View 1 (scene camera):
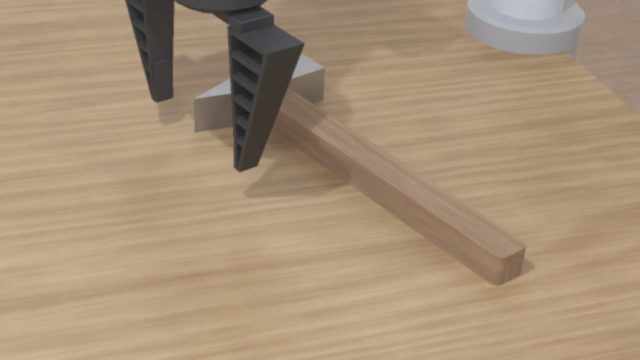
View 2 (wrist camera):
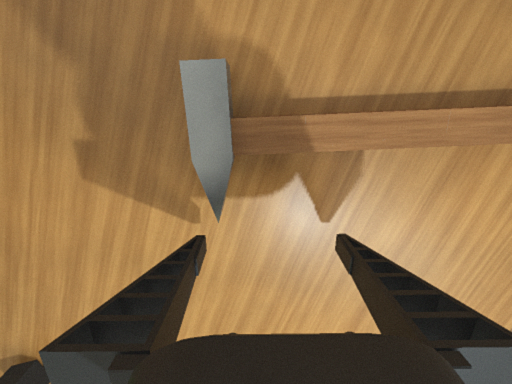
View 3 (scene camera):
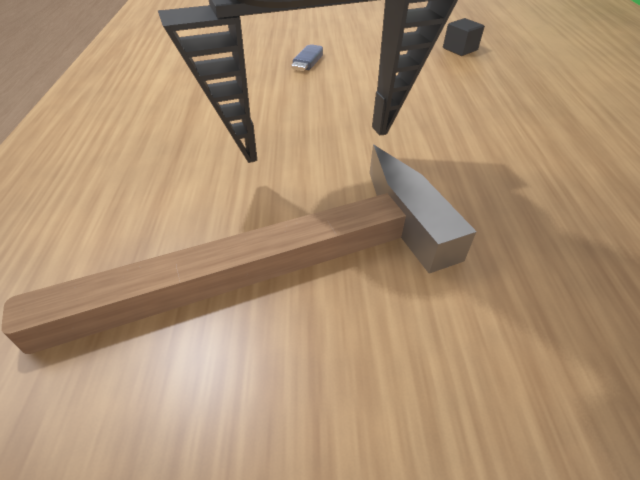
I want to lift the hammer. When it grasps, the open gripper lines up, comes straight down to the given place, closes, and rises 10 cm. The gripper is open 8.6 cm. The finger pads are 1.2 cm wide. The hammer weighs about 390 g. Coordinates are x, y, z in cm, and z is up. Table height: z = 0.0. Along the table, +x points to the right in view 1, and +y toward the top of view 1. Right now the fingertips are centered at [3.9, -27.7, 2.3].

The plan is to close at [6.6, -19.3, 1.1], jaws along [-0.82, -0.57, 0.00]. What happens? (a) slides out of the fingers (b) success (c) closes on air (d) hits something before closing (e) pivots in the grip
a
